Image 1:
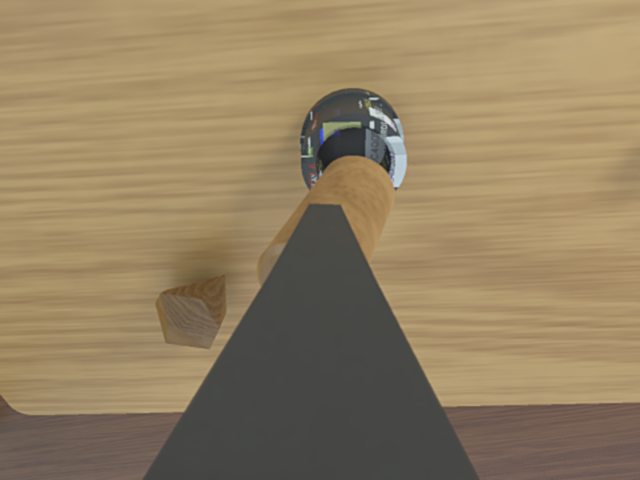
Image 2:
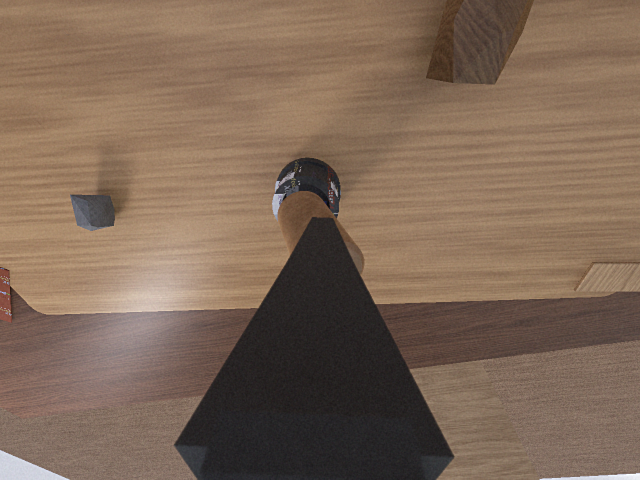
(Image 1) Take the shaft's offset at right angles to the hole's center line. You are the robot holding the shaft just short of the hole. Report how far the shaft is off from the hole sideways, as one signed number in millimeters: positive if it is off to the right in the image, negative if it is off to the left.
+1 mm

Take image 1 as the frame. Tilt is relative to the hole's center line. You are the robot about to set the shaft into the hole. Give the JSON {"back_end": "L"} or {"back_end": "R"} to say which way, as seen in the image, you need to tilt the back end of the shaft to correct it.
{"back_end": "R"}

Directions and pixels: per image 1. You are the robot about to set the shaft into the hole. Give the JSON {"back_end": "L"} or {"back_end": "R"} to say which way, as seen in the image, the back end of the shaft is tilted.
{"back_end": "L"}

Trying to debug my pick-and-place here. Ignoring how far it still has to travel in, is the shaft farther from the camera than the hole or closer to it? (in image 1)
Farther
